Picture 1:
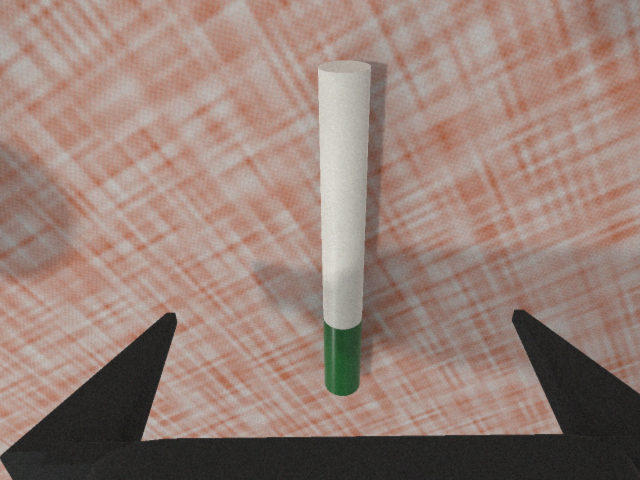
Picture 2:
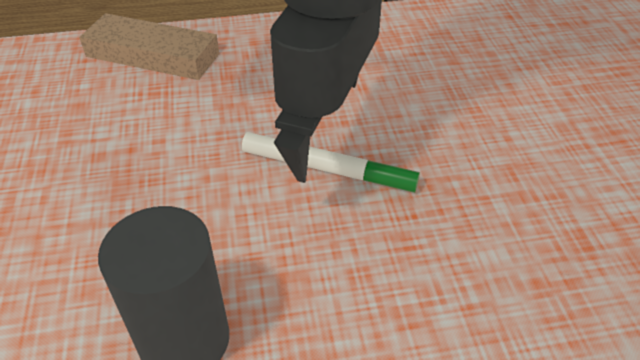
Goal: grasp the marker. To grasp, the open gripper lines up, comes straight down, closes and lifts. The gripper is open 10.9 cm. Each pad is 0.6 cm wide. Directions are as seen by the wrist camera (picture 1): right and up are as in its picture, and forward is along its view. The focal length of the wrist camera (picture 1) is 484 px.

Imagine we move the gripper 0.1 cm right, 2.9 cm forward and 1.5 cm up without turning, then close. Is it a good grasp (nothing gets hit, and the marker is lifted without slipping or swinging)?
Yes.
